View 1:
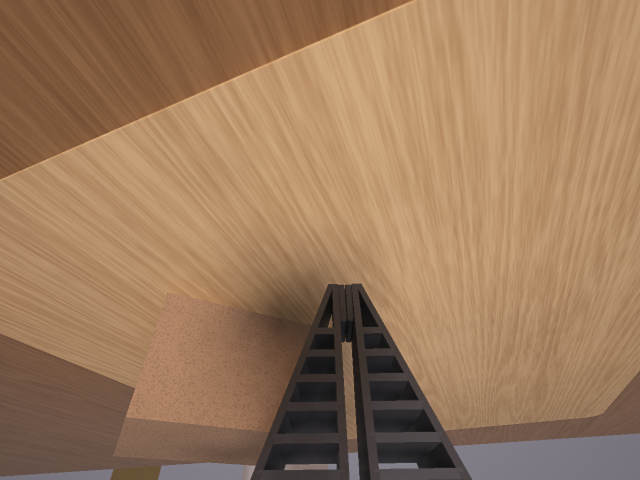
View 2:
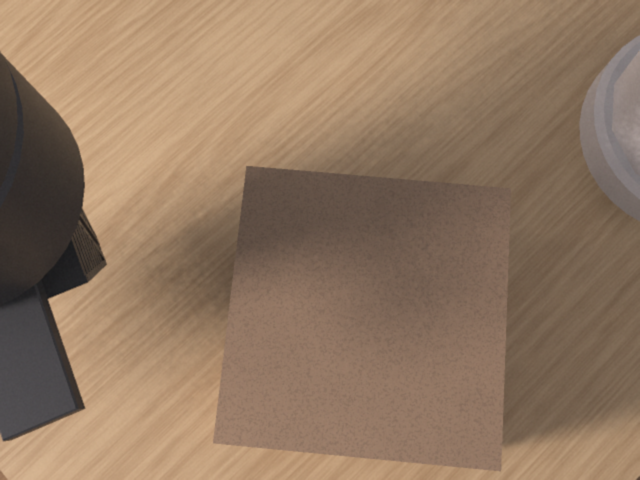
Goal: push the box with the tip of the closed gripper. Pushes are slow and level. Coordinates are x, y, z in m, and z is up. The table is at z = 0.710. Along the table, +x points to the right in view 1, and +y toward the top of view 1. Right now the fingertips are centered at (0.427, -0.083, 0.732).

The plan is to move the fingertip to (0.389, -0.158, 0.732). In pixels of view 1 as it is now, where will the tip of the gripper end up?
(269, 368)

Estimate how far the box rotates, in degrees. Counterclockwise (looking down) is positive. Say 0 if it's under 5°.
-7

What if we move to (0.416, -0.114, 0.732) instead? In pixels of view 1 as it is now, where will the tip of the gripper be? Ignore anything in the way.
(315, 332)

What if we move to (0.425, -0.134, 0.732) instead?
(336, 350)

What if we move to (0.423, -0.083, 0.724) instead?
(334, 280)
